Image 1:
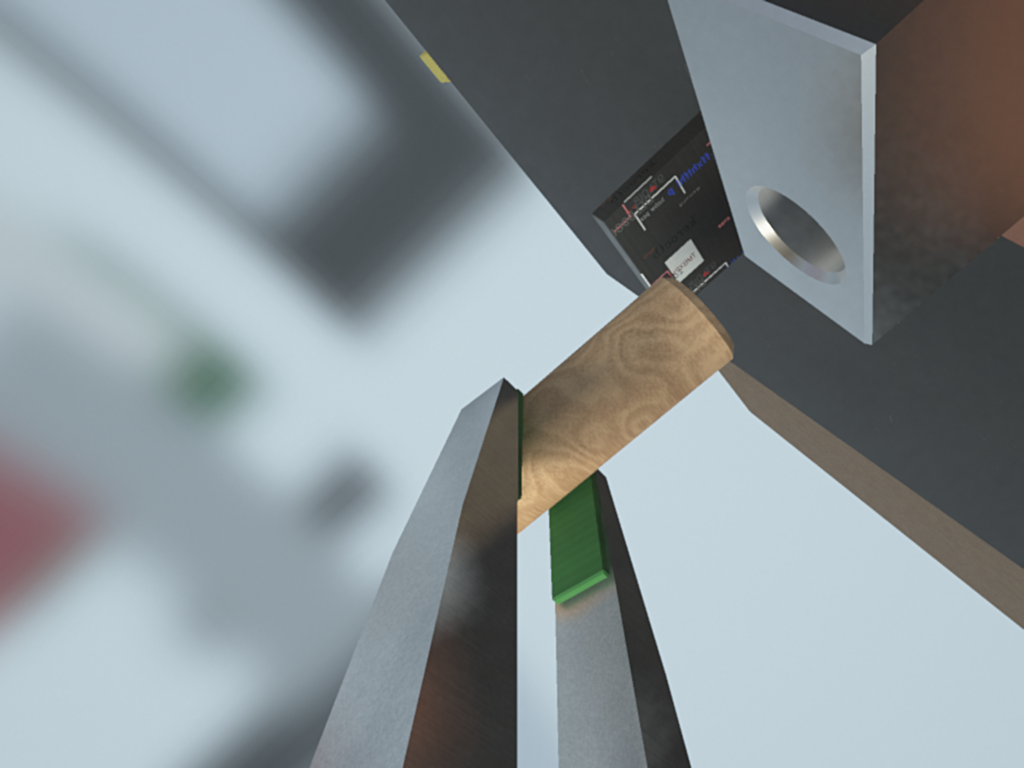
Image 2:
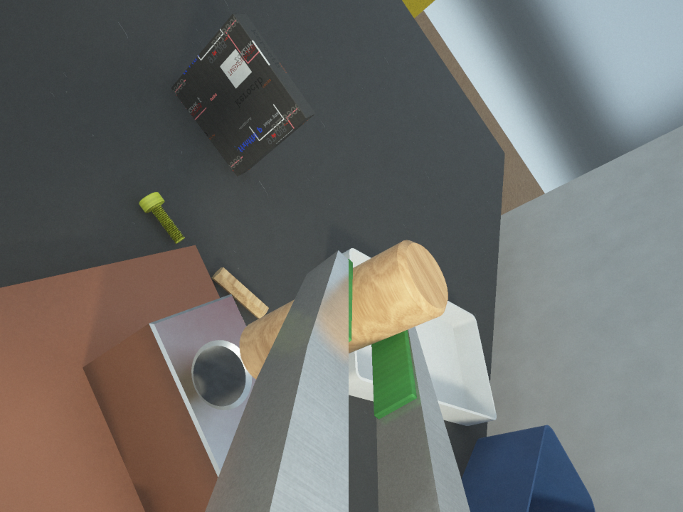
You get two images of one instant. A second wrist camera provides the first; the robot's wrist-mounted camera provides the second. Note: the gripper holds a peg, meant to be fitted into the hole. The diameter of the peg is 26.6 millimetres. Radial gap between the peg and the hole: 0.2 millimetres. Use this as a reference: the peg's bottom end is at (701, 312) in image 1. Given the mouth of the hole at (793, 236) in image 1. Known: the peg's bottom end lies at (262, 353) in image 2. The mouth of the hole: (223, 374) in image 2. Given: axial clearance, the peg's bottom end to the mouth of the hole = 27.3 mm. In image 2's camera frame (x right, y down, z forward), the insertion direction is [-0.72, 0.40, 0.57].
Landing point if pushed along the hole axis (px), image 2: (224, 370)
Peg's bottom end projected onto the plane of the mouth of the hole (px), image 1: (788, 235)
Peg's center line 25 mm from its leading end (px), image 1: (623, 379)
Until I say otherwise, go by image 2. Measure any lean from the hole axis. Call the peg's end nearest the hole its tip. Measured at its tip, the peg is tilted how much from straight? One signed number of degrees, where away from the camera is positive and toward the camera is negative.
-2°
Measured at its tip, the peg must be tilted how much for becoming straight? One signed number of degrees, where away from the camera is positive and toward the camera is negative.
+2°
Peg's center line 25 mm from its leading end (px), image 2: (304, 333)
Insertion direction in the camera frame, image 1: [0.73, -0.67, -0.12]
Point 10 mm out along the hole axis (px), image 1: (760, 265)
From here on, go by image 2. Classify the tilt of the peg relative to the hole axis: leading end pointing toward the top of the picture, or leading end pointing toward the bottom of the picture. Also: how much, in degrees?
Down, 1°
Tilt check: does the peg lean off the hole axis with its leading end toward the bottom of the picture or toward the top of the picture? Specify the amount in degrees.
Down, 1°
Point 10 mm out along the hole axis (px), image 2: (236, 368)
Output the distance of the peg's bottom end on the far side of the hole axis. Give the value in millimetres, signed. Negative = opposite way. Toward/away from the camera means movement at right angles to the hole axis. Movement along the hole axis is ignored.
1.5
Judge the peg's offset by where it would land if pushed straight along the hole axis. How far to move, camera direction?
1.5 mm toward the camera.
